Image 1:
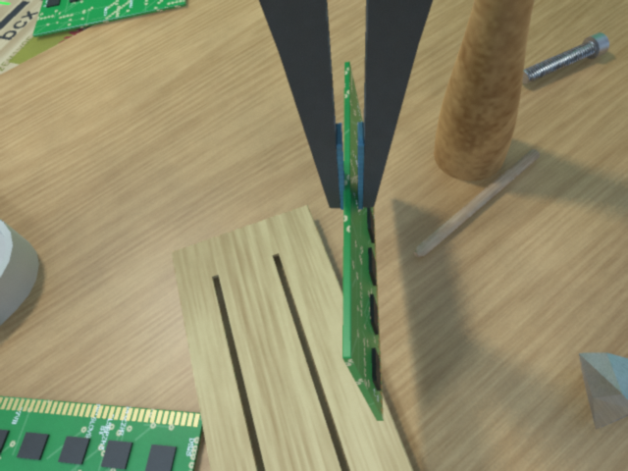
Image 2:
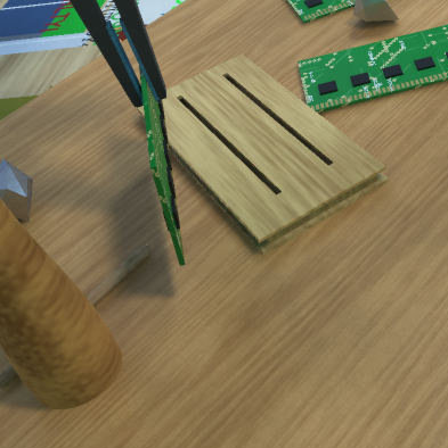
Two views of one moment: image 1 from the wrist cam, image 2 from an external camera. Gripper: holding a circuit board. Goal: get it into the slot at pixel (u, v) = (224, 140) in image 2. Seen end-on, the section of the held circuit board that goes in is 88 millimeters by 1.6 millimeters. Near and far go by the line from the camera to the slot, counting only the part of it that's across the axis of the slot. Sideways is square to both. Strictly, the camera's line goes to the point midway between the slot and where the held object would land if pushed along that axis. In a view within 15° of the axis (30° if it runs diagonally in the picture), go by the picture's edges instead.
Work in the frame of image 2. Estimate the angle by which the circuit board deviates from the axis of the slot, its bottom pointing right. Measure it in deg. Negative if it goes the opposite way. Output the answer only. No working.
-6
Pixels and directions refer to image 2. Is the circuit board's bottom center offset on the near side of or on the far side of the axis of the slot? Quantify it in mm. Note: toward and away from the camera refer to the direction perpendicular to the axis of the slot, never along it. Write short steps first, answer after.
Image 2: bottom at (170, 174), slot at (224, 140)
Image 1: bottom at (374, 268), slot at (315, 376)
Let g be the gap along the axis, d the offset away from image 2's camera, and s the offset to the right in image 2
s ≈ -22.3 mm
In image 2 it looks -4.9 mm out along the axis: 0.83 g + 0.55 d + 0.02 s = -4.9
In image 1 it looks 19.0 mm out along the axis: 0.27 g - 0.9 d + 0.35 s = 19.0
Solving: g = 12.0 mm, d = -26.2 mm
Final answer: 26.2 mm to the near side
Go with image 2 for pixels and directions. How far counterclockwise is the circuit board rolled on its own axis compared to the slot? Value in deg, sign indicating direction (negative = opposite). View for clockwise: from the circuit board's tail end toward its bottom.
-20
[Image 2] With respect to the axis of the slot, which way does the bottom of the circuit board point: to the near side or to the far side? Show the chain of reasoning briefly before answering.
Bottom at (170, 174)
30 mm back along its center line: (151, 106)
If it were straight, that would be at (138, 104)
The difference has a component of 5.0 px to the near side
At about 1.56 px/mm, that's 5.0 / 1.56 = 3.2 mm
Its tail end leans asin(3.2 / 30) = 6° that way, so its bottom points to the far side
Final answer: Far side
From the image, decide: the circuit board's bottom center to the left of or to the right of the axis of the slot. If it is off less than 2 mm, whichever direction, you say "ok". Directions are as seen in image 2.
Left
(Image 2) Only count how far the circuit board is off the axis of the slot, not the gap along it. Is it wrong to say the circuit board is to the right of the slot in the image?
Yes
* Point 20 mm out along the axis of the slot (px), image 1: (305, 356)
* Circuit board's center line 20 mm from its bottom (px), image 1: (362, 229)
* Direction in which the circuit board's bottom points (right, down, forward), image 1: [0.25, 0.58, 0.78]
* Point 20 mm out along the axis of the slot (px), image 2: (208, 98)
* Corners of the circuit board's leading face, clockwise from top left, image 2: (158, 103), (162, 103), (184, 260), (179, 261)
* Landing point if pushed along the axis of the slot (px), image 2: (181, 199)
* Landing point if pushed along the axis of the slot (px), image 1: (375, 285)
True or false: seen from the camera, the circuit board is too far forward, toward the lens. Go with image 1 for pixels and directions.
False
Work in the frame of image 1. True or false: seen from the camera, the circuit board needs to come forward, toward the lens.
True
